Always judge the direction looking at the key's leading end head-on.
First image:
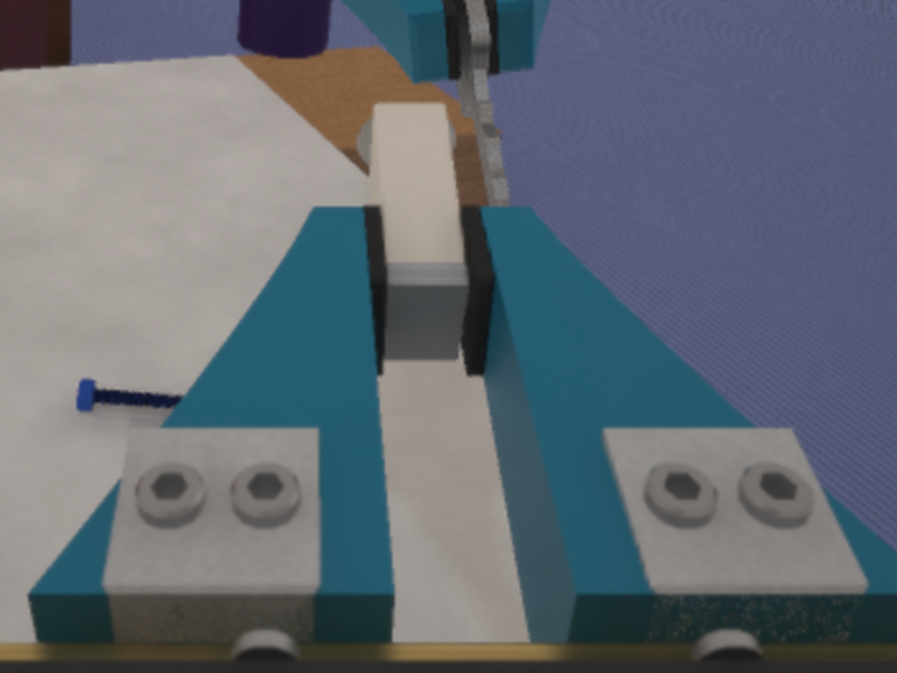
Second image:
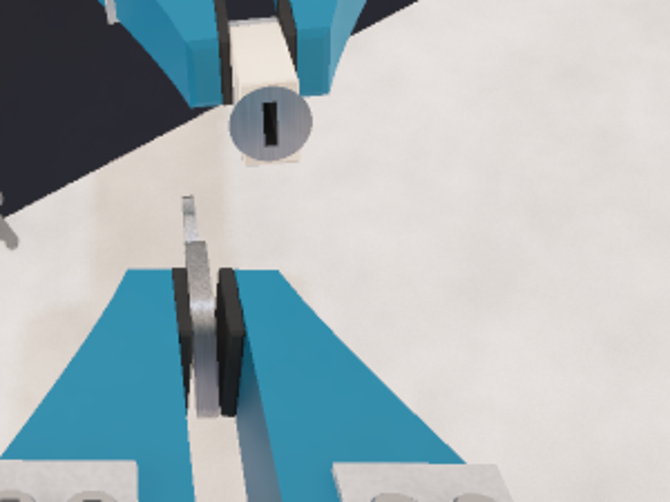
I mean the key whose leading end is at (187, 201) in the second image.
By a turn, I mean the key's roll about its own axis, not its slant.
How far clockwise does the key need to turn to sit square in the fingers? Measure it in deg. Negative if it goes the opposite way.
-6

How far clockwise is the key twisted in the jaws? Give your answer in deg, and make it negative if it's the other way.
6
